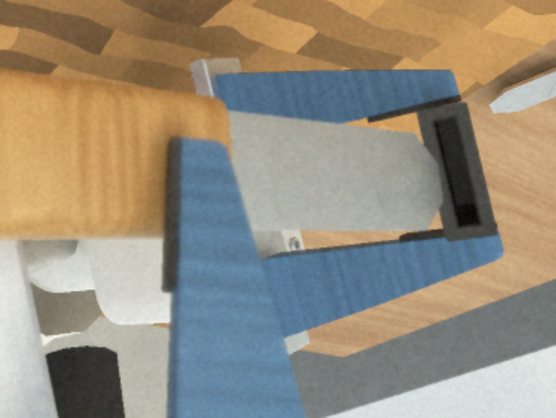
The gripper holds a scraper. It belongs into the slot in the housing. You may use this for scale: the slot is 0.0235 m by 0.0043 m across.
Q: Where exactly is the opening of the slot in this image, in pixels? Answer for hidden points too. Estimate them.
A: (456,172)
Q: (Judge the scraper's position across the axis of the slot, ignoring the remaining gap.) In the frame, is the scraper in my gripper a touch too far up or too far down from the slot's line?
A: down
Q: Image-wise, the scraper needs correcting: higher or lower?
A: Higher
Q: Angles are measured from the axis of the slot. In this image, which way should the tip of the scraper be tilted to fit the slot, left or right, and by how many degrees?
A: Left, 31 degrees
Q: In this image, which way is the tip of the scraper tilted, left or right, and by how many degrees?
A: Right, 31 degrees
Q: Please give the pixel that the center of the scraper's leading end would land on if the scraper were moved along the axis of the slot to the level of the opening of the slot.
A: (439,181)
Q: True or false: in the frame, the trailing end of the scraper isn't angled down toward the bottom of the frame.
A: True
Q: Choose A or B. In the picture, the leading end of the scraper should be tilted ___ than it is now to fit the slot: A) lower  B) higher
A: B
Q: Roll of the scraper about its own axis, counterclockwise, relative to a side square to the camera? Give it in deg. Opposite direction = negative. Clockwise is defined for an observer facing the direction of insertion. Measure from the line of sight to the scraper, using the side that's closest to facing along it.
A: 10
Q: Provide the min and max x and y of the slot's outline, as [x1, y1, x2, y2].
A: [433, 117, 479, 226]
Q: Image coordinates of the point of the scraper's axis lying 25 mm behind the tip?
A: (365,178)
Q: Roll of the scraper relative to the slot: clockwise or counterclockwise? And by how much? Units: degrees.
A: 2° clockwise
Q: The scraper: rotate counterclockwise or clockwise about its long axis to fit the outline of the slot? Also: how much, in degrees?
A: 2° counterclockwise
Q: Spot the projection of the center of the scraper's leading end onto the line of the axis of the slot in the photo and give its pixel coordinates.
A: (456,173)
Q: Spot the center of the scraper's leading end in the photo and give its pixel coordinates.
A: (438,183)
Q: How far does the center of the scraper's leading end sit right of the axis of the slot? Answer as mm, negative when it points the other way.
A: -3.4
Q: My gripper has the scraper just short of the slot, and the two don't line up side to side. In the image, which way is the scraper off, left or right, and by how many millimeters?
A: Left, 3.4 mm
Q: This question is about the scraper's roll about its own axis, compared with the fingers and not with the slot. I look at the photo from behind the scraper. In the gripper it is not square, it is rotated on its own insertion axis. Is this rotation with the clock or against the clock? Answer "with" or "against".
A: against
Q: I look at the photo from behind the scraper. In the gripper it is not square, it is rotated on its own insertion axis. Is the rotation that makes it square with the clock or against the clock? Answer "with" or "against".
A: with
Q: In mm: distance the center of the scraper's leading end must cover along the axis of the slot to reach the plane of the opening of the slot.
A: Unclear from nearly end-on: about 0 to 16 mm. A side view would settle it.
